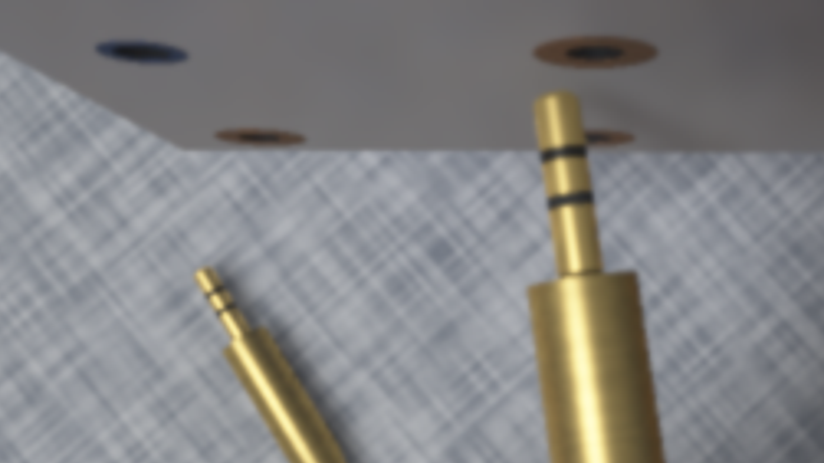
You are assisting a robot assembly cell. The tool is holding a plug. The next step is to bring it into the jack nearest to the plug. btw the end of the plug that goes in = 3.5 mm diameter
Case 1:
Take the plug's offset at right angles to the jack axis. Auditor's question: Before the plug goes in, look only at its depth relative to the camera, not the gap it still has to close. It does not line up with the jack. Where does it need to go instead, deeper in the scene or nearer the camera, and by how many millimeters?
Nearer the camera, 6.8 mm

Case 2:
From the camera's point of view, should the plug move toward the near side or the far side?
Toward the near side.

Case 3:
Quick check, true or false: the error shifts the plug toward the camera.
False

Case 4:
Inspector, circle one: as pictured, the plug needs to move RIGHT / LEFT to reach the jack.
Right

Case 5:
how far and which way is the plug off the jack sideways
2.9 mm left

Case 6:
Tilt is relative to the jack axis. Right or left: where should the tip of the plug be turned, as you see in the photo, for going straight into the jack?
right

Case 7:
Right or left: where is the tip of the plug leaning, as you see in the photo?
left

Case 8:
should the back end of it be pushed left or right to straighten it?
left
